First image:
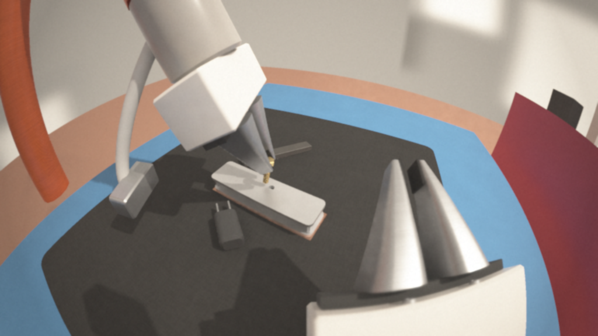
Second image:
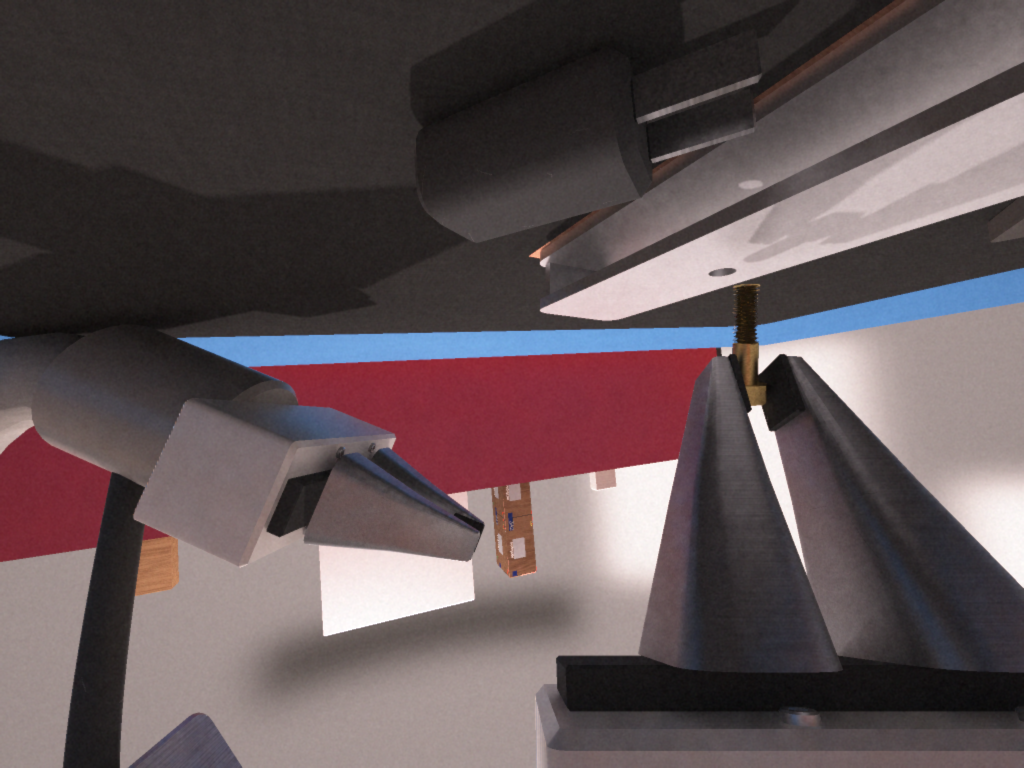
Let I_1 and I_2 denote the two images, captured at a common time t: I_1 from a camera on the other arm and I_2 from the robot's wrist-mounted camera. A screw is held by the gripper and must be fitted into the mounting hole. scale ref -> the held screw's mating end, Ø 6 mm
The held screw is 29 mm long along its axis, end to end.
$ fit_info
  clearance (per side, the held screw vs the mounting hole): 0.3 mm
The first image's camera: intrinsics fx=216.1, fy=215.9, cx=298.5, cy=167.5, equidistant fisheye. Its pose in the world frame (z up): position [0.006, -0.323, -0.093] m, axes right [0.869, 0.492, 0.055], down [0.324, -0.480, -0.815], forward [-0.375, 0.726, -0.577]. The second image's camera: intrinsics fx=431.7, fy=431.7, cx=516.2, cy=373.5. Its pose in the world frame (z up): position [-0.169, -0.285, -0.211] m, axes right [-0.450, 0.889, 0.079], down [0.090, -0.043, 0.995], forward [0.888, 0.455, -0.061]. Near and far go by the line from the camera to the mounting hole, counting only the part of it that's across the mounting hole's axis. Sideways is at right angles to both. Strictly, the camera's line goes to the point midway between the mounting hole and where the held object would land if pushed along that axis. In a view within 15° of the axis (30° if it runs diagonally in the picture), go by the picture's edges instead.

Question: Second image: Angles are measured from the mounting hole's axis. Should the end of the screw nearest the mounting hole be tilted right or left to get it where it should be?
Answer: left

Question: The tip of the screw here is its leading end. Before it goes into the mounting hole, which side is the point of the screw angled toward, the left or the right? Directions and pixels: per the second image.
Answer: It's angled toward the right.

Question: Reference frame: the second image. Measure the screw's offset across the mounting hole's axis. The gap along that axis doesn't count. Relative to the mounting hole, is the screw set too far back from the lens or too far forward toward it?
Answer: Too far forward toward the lens, 4.2 mm.

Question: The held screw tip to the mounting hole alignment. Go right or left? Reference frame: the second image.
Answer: Left

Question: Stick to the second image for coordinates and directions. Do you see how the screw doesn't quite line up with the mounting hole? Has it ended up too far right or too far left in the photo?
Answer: It's ended up too far right.

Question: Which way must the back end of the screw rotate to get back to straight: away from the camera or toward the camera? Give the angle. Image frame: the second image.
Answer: Toward the camera, 12°

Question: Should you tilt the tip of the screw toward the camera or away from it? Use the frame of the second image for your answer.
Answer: away

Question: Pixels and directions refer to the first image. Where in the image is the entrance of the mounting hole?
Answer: (271, 187)

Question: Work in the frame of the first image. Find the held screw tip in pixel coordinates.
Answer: (265, 181)

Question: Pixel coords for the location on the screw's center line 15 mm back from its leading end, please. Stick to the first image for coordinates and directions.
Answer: (267, 170)

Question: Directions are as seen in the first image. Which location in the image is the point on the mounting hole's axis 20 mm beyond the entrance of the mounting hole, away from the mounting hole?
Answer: (269, 173)

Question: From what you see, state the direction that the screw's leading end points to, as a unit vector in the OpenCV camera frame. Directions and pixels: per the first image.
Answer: [-0.22, 0.77, 0.60]

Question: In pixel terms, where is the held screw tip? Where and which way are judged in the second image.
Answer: (746, 284)

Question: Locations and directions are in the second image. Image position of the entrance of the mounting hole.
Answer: (722, 272)

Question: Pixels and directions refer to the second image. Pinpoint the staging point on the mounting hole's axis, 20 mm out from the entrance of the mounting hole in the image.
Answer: (726, 349)

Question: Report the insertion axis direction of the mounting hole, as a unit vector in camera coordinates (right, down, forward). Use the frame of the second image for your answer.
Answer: [0.00, -0.99, 0.10]

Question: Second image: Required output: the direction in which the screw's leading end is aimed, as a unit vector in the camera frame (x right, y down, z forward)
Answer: [-0.04, -0.99, -0.11]

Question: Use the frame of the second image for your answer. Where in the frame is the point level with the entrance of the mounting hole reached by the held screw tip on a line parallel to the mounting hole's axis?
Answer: (745, 263)

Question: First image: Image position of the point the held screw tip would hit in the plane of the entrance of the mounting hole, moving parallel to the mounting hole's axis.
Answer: (266, 185)
